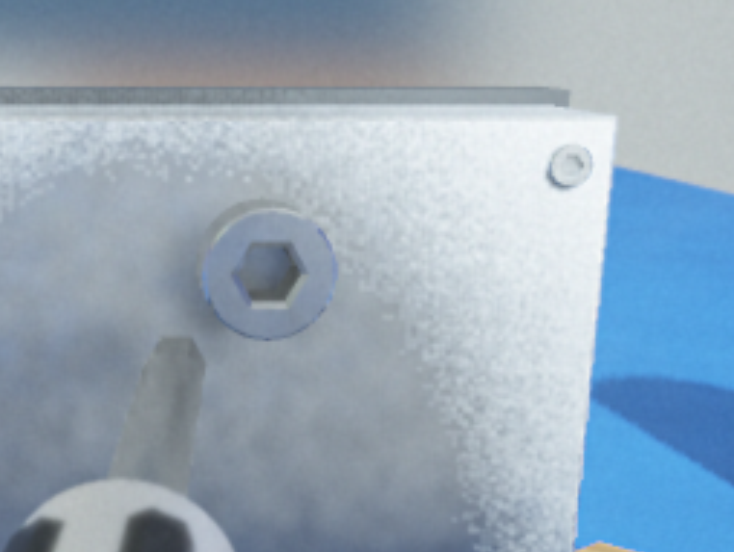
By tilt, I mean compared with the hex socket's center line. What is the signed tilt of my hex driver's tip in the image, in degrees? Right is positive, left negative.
7°

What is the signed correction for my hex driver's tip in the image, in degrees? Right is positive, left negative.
-7°

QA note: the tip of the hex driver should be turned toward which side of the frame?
Left

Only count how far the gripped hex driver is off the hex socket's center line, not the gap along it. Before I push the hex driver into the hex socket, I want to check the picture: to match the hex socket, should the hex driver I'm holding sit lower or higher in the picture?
higher

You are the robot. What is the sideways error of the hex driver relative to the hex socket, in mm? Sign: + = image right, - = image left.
-10.9 mm

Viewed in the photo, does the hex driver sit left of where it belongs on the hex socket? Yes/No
Yes
